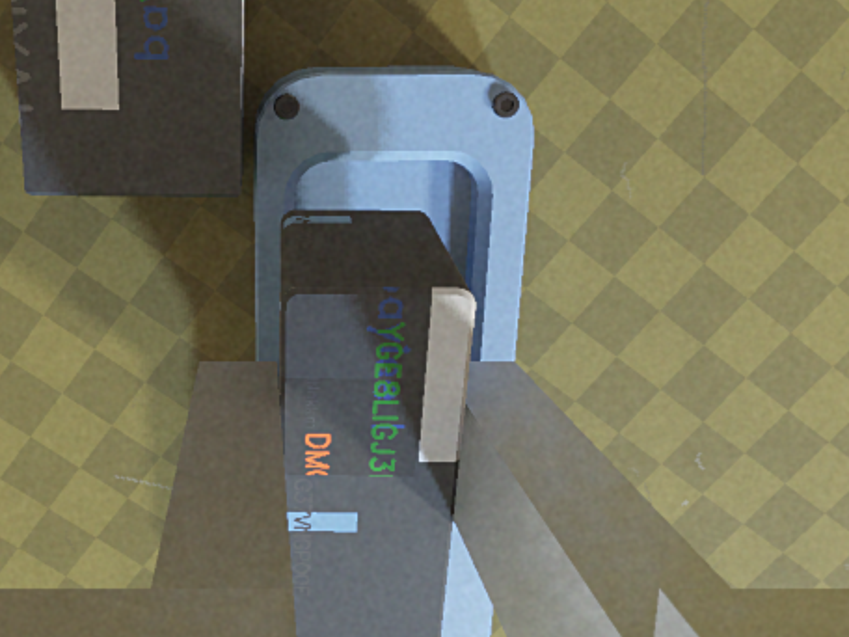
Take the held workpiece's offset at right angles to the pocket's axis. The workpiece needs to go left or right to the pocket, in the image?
Right
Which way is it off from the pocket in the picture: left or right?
Left
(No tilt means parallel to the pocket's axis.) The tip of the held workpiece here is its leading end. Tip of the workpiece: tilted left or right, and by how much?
Right by 3°
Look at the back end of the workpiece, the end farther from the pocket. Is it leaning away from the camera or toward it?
Away
